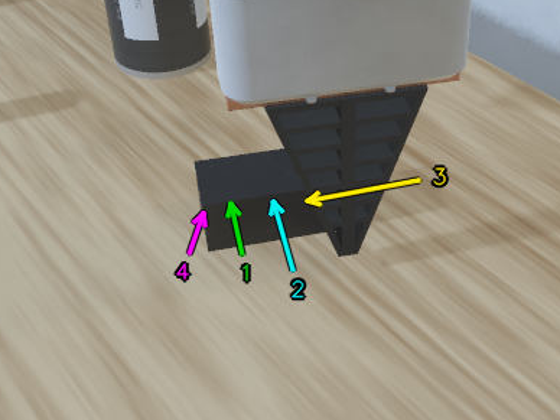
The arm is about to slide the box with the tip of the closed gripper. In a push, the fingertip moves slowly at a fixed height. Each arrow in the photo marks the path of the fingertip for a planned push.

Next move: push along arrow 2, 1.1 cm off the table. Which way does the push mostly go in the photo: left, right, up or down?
up

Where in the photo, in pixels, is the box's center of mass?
(272, 194)

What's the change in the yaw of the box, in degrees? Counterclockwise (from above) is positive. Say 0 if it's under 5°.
0
